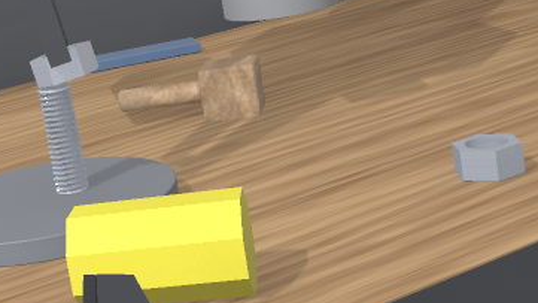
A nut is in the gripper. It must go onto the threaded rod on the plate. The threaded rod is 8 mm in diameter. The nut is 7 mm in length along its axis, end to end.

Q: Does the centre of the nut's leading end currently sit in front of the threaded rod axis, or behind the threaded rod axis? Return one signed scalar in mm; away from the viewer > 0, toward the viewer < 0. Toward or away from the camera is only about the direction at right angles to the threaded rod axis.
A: 0.1
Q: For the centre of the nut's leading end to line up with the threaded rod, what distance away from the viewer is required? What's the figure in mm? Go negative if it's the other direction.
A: -0.1
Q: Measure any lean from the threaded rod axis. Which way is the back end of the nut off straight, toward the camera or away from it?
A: Away from the camera, by 5°.
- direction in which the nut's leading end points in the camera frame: [0.33, 0.94, 0.10]
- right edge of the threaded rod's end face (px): (70,84)
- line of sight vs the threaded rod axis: 80°
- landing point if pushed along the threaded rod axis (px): (70,83)
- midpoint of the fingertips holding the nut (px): (61,60)
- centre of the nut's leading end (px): (69,78)
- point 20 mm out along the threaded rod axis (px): (38,2)
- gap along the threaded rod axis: 1.3 mm
